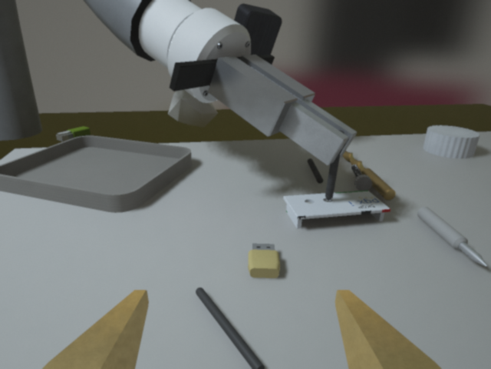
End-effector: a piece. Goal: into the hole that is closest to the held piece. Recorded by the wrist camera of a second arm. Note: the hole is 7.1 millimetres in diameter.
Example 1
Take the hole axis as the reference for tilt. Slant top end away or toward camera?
away
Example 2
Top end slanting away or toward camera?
toward
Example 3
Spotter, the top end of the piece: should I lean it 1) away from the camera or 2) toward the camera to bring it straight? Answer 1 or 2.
1
